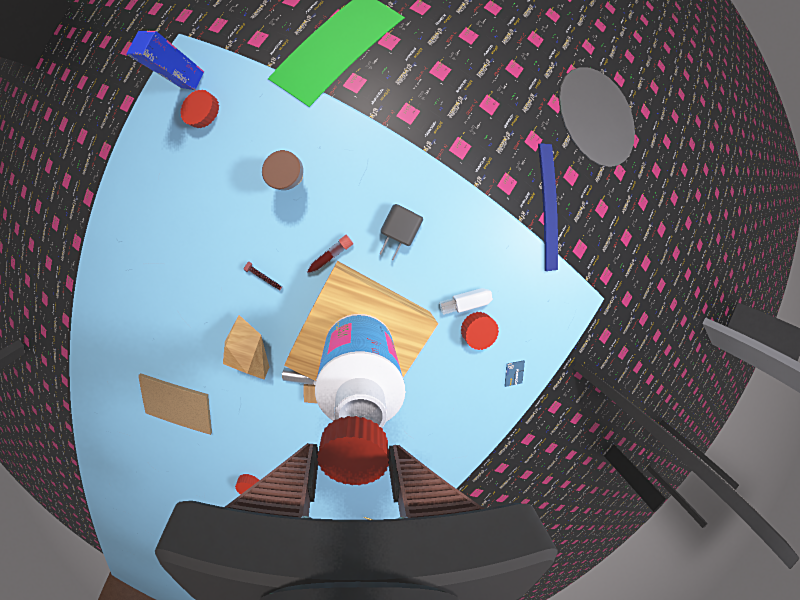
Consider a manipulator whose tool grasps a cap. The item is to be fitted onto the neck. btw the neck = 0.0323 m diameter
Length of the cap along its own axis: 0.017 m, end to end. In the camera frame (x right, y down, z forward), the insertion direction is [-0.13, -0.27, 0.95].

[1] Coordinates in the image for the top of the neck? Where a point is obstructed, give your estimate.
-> [360, 416]
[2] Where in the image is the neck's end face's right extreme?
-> [386, 416]
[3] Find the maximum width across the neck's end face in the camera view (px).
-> 51 px
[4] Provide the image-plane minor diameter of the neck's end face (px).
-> 40 px
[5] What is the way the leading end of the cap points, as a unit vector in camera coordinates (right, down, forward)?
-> [-0.07, -0.27, 0.96]
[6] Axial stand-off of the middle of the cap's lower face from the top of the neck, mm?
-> 19 mm
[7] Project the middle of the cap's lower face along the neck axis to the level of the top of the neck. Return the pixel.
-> [354, 421]
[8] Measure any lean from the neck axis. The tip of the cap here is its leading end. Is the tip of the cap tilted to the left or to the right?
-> The tip is tilted to the right.
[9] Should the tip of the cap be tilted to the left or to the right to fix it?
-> The tip should be tilted to the left.
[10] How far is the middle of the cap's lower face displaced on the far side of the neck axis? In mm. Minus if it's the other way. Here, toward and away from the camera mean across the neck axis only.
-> 4
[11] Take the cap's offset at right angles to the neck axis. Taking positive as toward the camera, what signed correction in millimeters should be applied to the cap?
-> +4 mm
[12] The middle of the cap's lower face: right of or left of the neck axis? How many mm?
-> left, 4 mm
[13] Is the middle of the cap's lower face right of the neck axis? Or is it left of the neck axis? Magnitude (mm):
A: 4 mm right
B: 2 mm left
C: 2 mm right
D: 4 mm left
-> D
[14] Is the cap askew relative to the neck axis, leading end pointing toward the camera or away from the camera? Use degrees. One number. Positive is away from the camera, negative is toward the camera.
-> 0
